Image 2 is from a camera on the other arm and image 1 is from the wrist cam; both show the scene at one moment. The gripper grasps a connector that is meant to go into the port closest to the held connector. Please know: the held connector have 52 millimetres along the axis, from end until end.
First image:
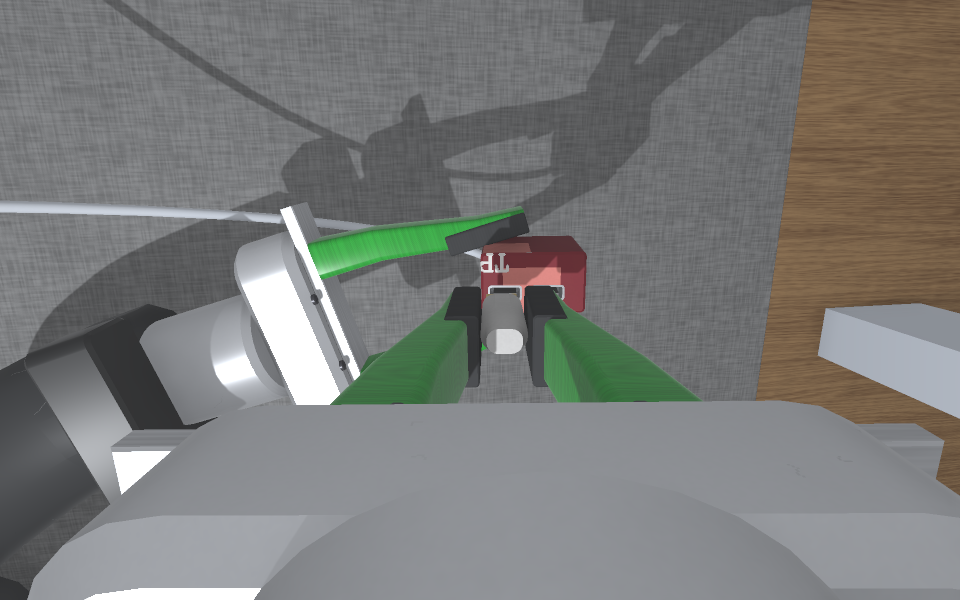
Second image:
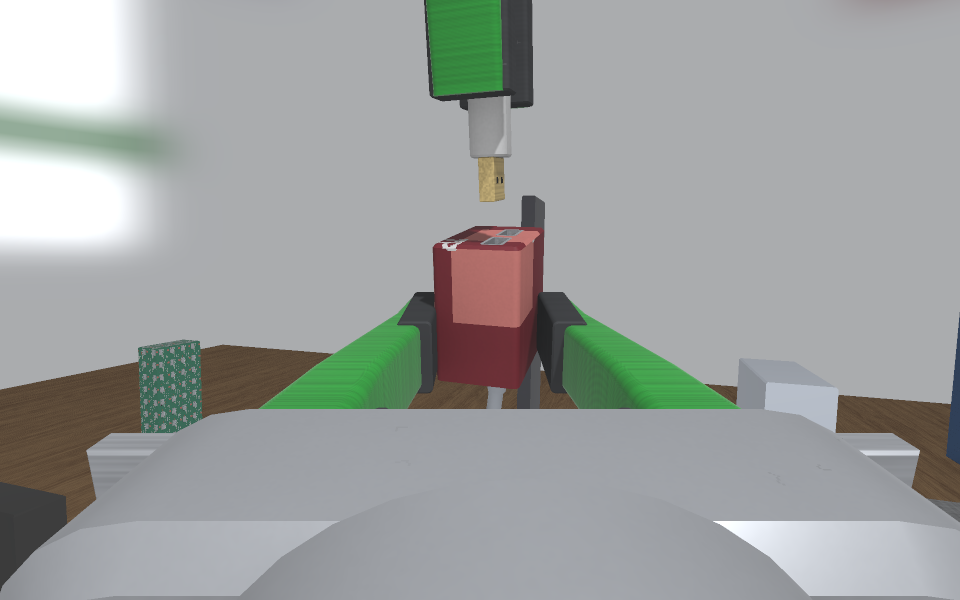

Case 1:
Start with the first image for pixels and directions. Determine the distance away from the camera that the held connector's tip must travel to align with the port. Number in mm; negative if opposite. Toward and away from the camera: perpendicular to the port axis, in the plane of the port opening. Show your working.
The first image: tip at (501, 299), port at (504, 293)
The second image: tip at (492, 200), port at (496, 240)
Let g be the gap along the axis, d the offset away from the first image's camera, and s the offset to the right in the first image
s ≈ -1.4 mm
In the first image it looks 2.4 mm out along the axis: 0.27 g + 0.96 d + 0.01 s = 2.4
In the second image it looks 11.5 mm out along the axis: 0.99 g - 0.04 d + 0.15 s = 11.5
Solving: g = 11.8 mm, d = -0.8 mm
So: 0.8
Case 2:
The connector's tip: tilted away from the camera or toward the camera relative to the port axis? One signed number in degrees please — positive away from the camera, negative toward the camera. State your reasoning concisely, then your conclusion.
Tip at (501, 299)
50 mm back along its center line: (504, 339)
If it were straight, that would be at (500, 345)
The difference has a component of 5.5 px toward the camera
At about 3.11 px/mm, that's 5.5 / 3.11 = 1.8 mm
Its tail end leans asin(1.8 / 50) = 2° that way, so its tip points away from the camera
So: 2
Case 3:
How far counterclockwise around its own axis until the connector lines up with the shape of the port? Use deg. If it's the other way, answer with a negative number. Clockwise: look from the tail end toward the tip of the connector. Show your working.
Across its tip, its midline runs from (486, 299) to (516, 299)
Matched to the port, that would run from (486, 299) to (516, 299)
So it's rolled about 0°
So: 0
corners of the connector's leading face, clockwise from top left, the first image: (486, 293), (516, 293), (516, 304), (486, 304)
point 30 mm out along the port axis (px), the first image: (505, 315)
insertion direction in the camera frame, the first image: [0.04, -0.28, 0.96]
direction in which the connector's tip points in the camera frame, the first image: [0.02, -0.25, 0.97]
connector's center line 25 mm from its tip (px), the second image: (489, 108)
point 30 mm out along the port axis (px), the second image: (496, 134)
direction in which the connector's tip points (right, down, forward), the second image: [0.04, 0.97, 0.24]
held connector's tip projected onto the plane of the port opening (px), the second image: (492, 241)
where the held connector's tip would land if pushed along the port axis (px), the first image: (501, 291)
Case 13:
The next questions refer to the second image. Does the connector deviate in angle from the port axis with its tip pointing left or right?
right
